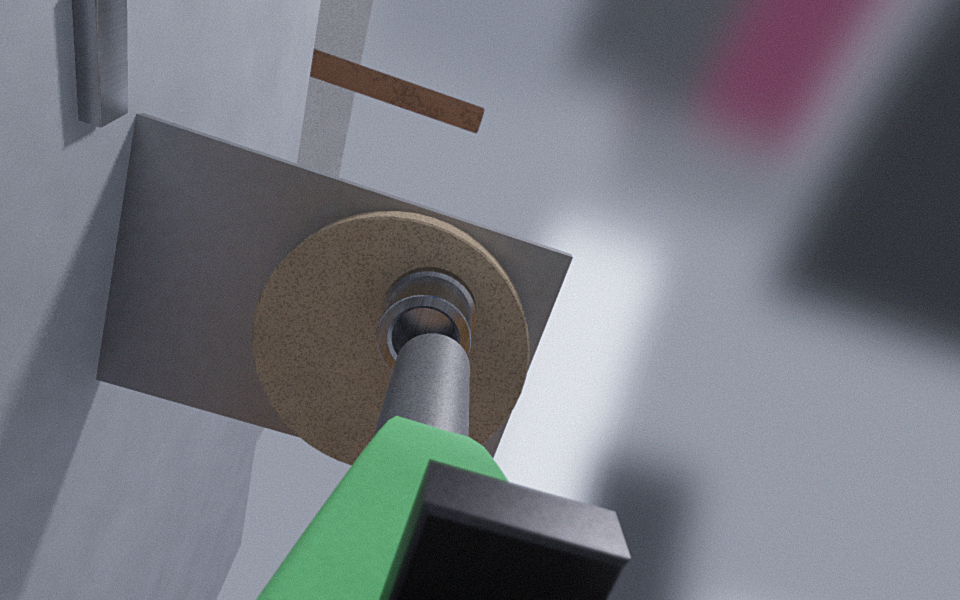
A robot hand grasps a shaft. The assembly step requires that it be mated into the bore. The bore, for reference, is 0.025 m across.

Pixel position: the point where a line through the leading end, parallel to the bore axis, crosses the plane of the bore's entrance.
[439, 324]
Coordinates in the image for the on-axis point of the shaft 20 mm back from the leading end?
[428, 394]
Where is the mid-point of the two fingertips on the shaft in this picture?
[407, 499]
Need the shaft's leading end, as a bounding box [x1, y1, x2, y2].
[402, 337, 463, 392]
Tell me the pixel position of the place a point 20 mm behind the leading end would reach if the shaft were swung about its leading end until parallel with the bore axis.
[428, 394]
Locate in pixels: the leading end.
[433, 365]
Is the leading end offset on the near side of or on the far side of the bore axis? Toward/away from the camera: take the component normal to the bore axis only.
near side
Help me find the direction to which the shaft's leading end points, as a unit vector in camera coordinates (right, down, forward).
[0.00, -0.32, 0.95]
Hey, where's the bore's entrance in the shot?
[423, 340]
